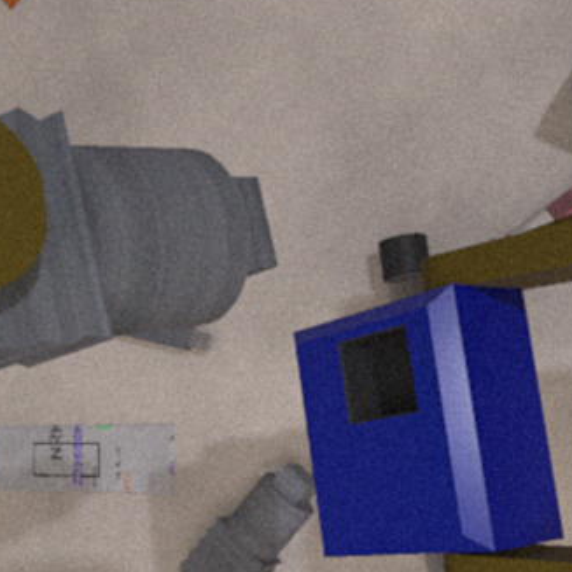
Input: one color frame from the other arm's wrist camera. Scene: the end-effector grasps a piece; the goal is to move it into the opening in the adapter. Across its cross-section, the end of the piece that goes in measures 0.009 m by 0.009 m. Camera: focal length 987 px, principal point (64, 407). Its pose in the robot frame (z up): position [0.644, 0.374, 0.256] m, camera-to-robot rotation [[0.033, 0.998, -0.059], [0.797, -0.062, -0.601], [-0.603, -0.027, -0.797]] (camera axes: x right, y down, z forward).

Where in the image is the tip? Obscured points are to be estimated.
(236, 235)

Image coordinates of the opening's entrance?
(376, 376)

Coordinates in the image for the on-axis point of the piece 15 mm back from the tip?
(127, 241)

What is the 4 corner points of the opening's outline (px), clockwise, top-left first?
(339, 344), (403, 326), (416, 410), (350, 422)

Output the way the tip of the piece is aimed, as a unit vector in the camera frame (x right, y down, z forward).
[0.77, -0.14, 0.62]

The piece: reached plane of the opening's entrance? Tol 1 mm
no

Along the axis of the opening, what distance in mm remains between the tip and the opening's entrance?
30.3 mm

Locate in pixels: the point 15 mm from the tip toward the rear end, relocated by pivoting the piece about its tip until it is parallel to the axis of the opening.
(114, 225)

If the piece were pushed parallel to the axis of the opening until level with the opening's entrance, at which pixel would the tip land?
(430, 251)

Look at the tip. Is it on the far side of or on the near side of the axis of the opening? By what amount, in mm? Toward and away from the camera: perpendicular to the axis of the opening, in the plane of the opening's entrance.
near side, 6.8 mm

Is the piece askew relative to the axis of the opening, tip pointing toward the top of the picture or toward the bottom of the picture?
up

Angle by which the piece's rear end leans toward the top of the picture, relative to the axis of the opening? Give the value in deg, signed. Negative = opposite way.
-6

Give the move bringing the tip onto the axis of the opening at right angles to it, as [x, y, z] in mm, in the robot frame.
[13.8, -8.5, -3.8]

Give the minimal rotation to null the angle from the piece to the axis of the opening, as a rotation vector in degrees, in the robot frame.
[6, -6, -3]

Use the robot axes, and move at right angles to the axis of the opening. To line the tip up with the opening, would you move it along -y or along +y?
-y

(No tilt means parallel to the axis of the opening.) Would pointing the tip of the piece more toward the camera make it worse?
No

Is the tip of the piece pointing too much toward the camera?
No

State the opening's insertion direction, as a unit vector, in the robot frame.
[-0.04, 0.36, -0.93]
